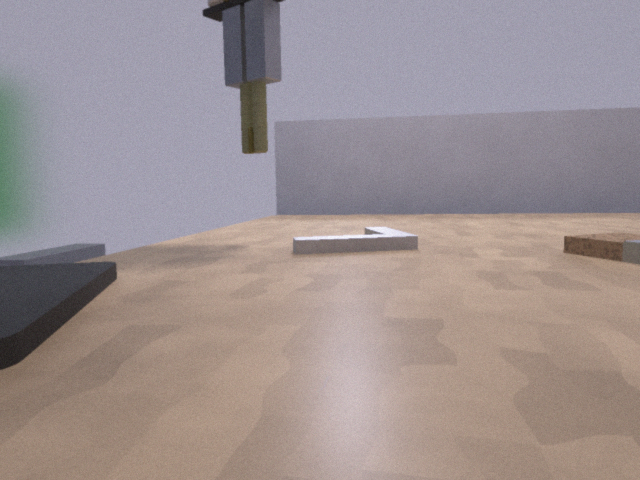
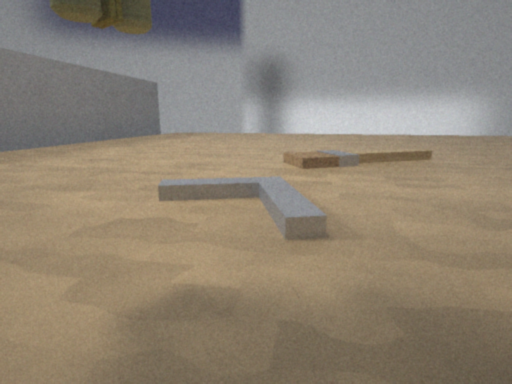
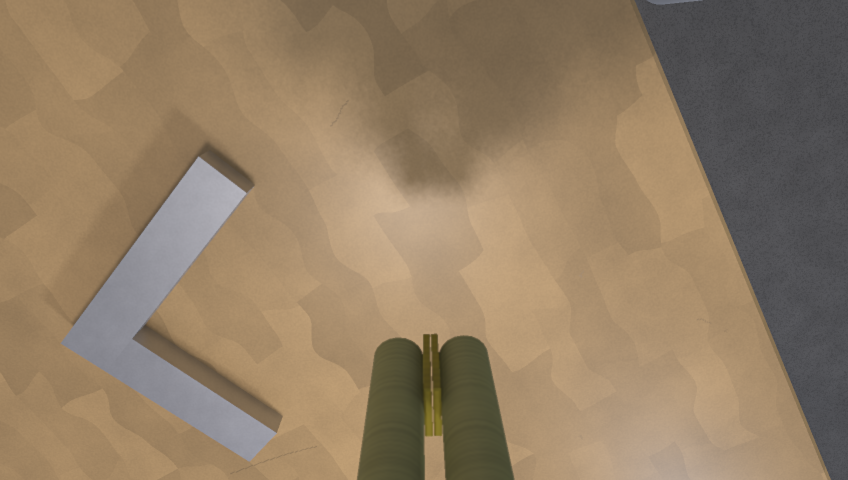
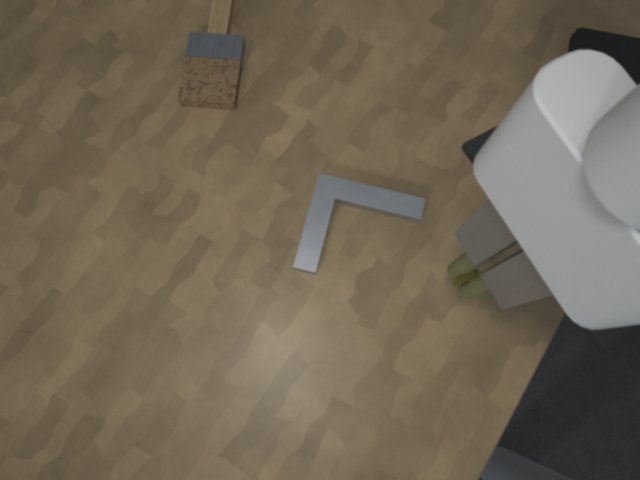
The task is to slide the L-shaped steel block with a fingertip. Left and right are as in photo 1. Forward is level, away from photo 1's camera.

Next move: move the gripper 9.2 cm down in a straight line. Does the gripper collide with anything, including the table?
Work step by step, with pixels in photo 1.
Path of the gripper's tip: (254, 153) to (258, 257)
Height above the table: 7.9 cm to -1.3 cm
After 8.0 cm, a finger hits the table at (252, 244).
Answer: Yes.
